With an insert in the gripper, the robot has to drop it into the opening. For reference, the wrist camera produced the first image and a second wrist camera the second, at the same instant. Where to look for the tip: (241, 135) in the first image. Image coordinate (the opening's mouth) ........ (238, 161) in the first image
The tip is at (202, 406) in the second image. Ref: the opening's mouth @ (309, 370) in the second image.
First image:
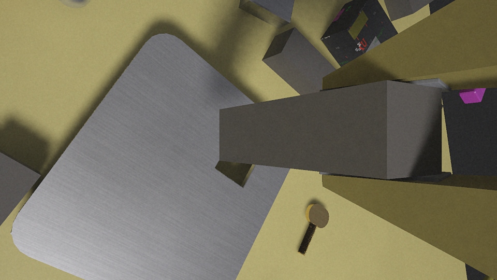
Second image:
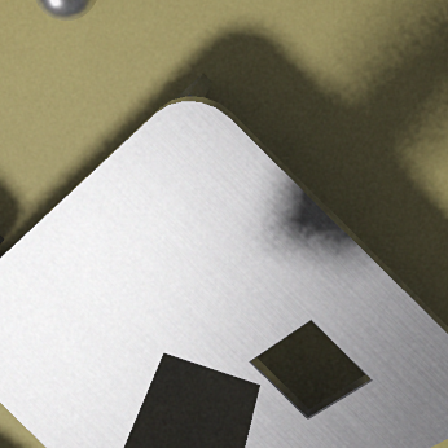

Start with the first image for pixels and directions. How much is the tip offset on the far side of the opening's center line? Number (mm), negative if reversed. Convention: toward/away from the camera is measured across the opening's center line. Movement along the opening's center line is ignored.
-18.8
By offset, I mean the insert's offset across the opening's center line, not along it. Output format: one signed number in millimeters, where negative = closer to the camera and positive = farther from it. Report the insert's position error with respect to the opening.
-18.8
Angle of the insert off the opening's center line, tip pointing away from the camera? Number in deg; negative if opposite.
1
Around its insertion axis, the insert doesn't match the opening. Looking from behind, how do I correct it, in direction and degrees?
Clockwise by 34°
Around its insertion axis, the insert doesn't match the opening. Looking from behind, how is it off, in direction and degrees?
Counter-clockwise by 34°
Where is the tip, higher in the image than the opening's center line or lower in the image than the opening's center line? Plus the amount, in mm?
higher, 10.7 mm
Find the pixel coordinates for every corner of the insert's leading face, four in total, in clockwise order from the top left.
(219, 109), (262, 111), (262, 159), (219, 160)
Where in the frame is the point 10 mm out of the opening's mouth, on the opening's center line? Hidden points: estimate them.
(250, 162)
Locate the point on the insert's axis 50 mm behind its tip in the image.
(351, 132)
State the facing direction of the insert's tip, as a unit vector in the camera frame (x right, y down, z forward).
[-0.53, 0.00, 0.85]
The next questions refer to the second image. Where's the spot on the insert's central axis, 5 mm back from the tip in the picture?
(196, 425)
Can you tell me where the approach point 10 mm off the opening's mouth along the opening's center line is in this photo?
(305, 401)
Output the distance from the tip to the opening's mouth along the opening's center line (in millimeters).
33.6 mm
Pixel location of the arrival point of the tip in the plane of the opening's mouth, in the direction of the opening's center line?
(234, 302)
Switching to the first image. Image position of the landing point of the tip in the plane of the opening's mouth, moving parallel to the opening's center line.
(201, 137)
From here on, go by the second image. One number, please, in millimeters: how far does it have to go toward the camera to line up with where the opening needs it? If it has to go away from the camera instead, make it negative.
-11.7 mm
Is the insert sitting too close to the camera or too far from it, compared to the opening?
Too close
